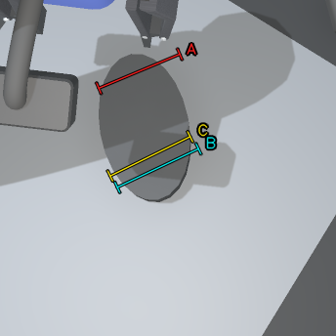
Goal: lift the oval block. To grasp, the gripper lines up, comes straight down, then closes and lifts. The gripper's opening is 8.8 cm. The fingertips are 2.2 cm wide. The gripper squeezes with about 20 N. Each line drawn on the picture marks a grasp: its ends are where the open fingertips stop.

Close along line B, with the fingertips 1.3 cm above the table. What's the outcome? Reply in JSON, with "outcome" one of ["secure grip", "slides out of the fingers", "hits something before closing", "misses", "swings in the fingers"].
{"outcome": "secure grip"}
